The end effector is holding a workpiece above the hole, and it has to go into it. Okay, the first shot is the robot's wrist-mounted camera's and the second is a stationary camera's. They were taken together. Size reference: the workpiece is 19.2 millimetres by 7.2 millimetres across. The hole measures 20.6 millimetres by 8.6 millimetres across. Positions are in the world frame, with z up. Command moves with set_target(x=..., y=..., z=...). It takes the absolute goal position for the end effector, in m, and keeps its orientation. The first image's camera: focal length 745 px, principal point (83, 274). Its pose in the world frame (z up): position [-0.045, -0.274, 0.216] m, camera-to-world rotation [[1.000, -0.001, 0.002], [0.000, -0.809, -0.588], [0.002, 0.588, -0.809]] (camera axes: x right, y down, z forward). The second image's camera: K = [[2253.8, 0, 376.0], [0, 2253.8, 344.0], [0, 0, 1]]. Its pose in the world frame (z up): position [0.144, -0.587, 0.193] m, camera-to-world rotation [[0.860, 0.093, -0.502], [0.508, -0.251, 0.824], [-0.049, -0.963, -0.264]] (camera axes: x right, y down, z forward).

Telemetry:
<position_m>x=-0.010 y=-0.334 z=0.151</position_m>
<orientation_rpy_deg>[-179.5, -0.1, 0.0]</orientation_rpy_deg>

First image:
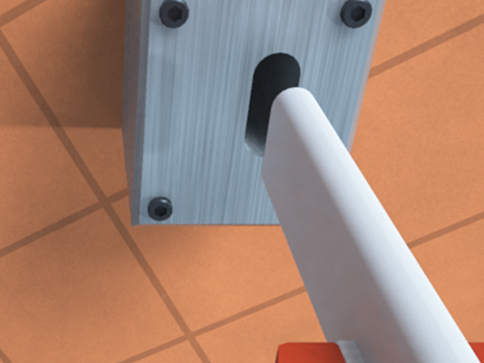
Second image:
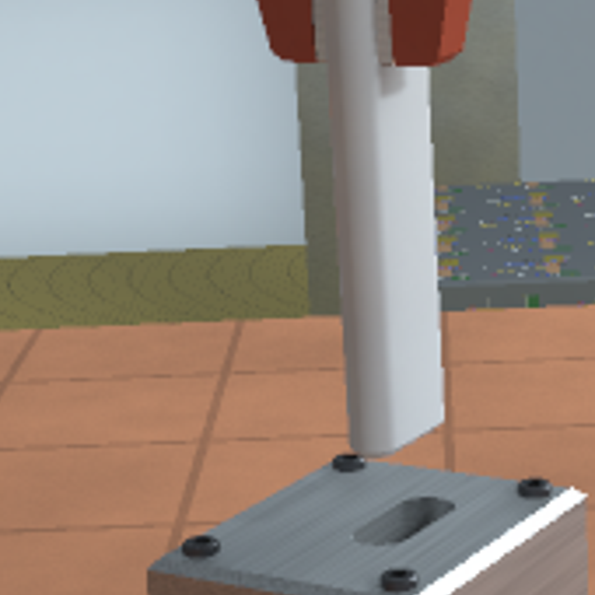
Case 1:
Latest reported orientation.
[-179.5, -0.1, 0.0]
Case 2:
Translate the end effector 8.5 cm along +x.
set_target(x=0.075, y=-0.334, z=0.151)
